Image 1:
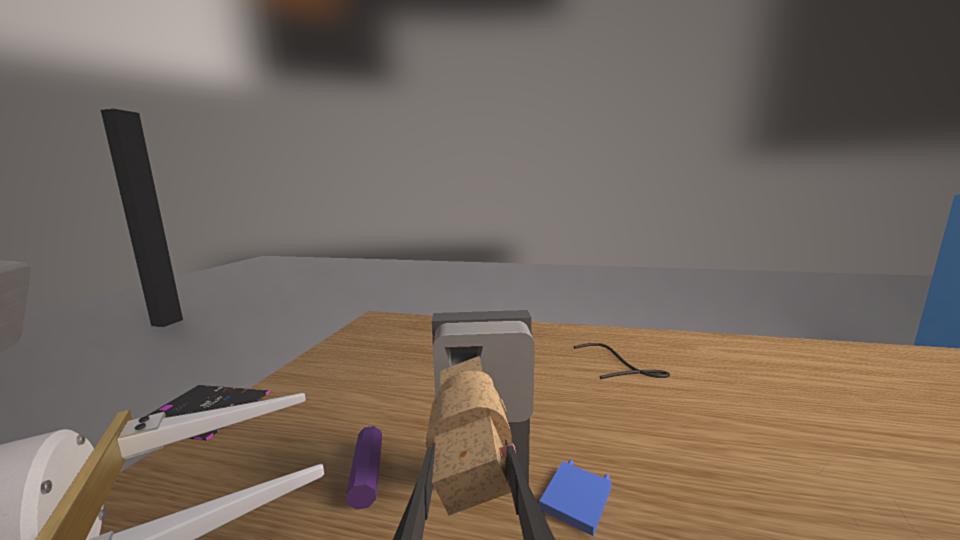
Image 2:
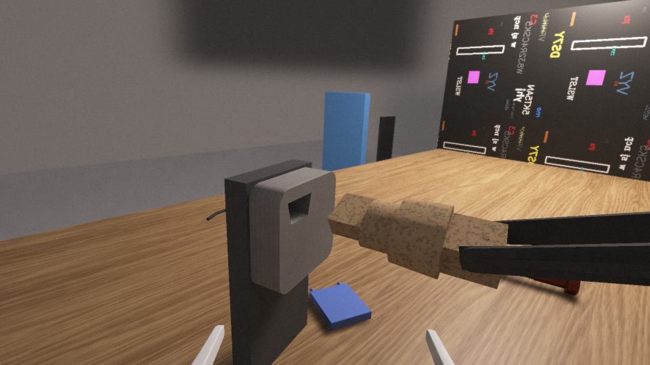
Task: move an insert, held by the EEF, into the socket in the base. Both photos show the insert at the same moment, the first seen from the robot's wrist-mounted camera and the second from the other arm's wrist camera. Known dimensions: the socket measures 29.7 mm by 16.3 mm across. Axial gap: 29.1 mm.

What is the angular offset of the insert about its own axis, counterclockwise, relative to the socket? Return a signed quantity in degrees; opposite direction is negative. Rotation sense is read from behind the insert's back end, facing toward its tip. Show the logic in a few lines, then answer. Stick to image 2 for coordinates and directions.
Across its tip, its midline runs from (336, 205) to (338, 222)
Matched to the socket, that would run from (338, 203) to (336, 224)
So it's rolled about 20° counterclockwise
Answer: 20
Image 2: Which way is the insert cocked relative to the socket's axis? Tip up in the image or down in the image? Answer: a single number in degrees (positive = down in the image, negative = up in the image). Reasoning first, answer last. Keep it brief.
Tip at (337, 214)
50 mm back along its center line: (414, 233)
If it were straight, that would be at (413, 232)
The difference has a component of 1.1 px down in the image
At about 1.71 px/mm, that's 1.1 / 1.71 = 0.6 mm
Its back end leans asin(0.6 / 50) = 1° that way, so its tip points up in the image
Answer: -1
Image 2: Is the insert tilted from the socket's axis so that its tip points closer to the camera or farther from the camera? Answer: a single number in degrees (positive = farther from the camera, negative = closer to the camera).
-2
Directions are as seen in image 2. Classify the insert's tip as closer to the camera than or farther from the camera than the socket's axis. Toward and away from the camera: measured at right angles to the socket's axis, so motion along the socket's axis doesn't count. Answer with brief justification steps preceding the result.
Image 2: tip at (337, 214), socket at (300, 208)
Image 1: tip at (464, 372), socket at (464, 356)
Let g be the gap along the axis, d the offset away from image 2's camera, and s the offset downward in image 2
s ≈ -2.3 mm
In image 2 it looks 24.5 mm out along the axis: 0.86 g + 0.51 d = 24.5
In image 1 it looks -0.2 mm across the axis (right is positive): 0.92 d - 0.4 s = -0.2
Solving: g = 29.2 mm, d = -1.2 mm
Answer: Closer
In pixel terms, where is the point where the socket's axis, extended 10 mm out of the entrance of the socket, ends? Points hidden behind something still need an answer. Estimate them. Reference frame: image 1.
(464, 362)
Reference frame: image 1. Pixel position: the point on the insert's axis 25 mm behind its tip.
(465, 392)
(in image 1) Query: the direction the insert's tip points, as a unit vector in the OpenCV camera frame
[-0.08, -0.25, 0.97]
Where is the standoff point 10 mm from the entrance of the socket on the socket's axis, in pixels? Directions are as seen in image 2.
(312, 211)
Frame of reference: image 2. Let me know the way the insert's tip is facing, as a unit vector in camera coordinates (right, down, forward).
[-0.89, -0.19, 0.42]
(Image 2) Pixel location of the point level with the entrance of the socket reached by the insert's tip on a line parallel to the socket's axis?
(300, 205)
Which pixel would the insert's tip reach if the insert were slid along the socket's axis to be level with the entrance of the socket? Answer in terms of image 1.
(463, 353)
